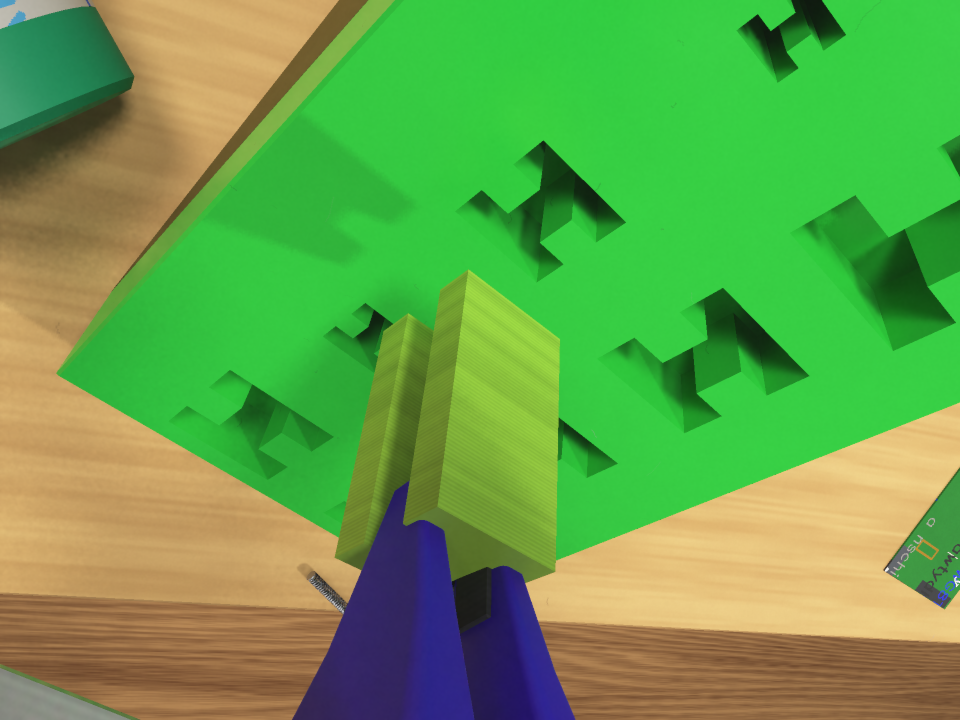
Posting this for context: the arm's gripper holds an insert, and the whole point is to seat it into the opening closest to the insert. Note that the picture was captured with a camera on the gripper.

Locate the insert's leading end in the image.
[471, 335]

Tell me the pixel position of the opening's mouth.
[539, 216]

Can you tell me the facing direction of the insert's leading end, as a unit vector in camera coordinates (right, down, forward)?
[0.08, -0.75, 0.66]

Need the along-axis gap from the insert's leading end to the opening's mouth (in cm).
2.31

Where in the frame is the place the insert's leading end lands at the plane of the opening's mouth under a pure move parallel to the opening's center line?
[486, 257]

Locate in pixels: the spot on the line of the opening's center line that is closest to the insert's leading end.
[529, 295]

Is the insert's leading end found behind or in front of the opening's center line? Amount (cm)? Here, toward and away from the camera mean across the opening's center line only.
1.19 cm behind

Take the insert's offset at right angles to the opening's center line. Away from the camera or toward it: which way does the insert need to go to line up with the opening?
toward

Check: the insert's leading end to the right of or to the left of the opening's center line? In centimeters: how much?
0.92 cm left

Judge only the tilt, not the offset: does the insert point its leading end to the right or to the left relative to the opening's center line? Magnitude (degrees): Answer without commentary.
3° left

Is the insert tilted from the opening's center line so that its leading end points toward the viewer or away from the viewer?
Toward

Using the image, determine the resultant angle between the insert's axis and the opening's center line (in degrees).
4
